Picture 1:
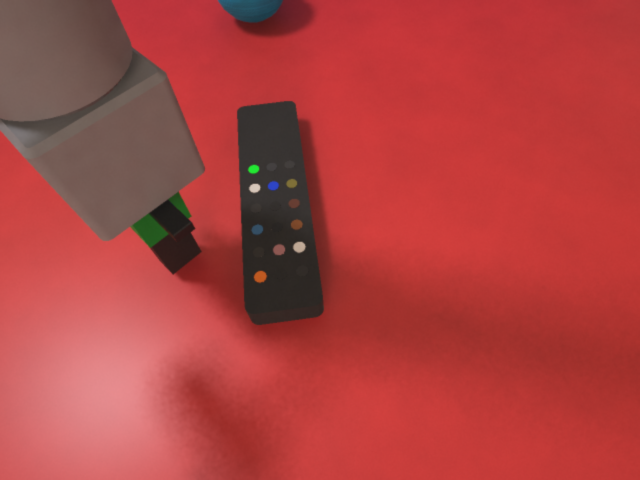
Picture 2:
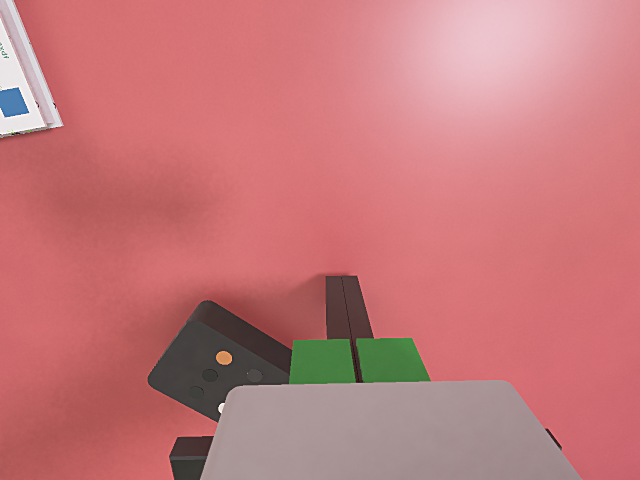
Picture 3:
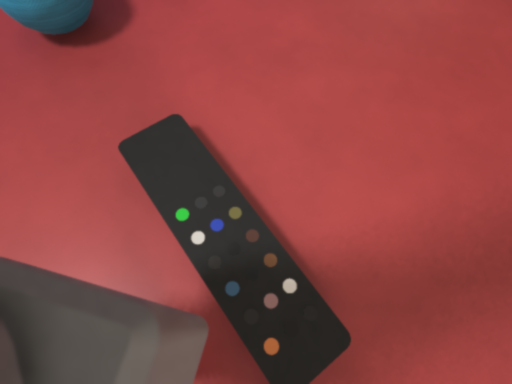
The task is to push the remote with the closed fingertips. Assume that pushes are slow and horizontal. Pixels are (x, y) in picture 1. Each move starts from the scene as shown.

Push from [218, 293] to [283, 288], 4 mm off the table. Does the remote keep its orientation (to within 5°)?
No

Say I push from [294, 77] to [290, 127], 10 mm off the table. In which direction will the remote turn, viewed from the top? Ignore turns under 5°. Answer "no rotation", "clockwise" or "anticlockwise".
no rotation

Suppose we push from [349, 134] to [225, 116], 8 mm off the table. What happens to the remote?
It slides, and turns counterclockwise by about 30° (seen from above).

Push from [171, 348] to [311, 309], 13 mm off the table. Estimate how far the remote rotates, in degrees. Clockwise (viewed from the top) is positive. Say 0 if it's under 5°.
-20

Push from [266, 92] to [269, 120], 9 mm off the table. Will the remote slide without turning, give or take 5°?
Yes

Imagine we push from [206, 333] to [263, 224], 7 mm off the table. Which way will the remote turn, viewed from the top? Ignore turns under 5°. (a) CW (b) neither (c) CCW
c

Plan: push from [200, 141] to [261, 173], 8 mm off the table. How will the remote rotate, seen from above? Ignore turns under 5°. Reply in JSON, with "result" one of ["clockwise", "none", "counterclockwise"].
{"result": "clockwise"}

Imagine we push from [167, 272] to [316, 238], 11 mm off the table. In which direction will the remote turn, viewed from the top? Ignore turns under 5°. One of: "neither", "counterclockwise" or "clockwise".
counterclockwise

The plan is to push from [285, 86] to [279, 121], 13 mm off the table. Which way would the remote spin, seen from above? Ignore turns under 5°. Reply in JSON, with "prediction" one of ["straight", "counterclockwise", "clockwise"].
{"prediction": "straight"}
